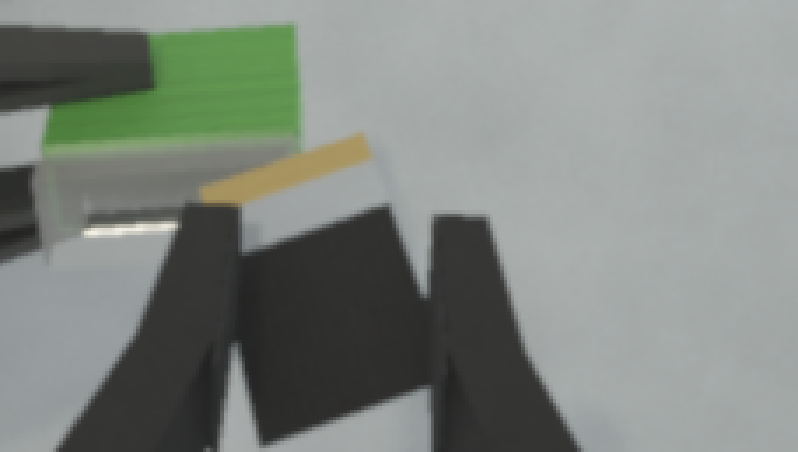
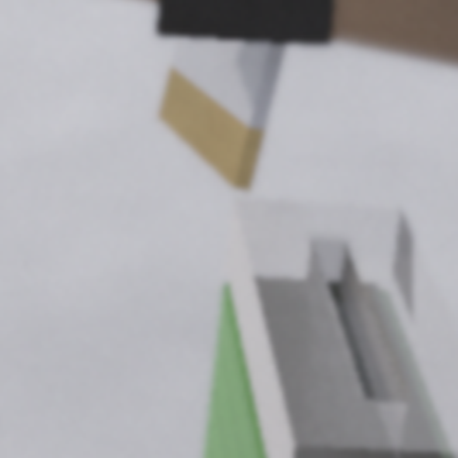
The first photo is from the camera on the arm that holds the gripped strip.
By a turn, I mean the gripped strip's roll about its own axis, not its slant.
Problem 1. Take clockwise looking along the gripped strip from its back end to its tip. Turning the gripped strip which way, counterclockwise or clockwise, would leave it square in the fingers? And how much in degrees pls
14° clockwise
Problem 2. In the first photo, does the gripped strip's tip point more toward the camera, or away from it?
away
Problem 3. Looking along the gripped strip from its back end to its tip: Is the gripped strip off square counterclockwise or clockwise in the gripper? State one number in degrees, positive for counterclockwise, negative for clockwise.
14
